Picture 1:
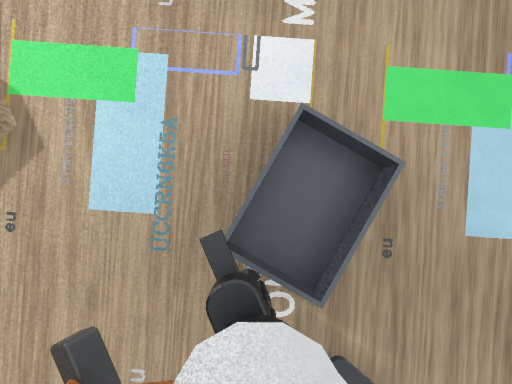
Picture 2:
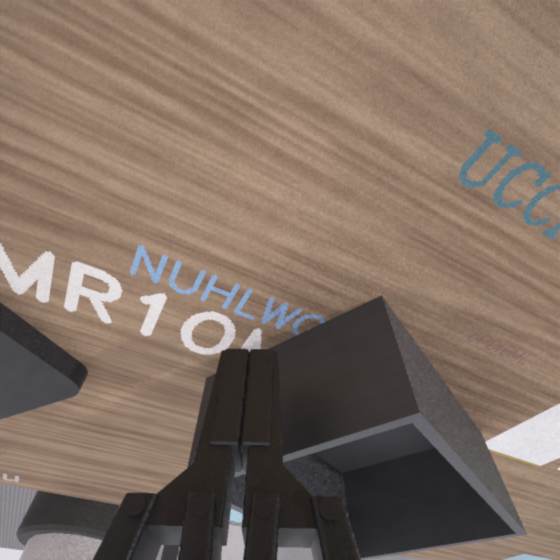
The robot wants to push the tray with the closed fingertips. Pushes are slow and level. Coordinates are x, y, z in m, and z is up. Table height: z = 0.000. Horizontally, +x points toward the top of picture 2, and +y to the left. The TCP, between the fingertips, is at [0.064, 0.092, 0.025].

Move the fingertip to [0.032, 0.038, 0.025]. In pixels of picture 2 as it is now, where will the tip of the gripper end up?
[386, 413]

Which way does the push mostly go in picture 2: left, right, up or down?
right

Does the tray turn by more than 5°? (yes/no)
yes
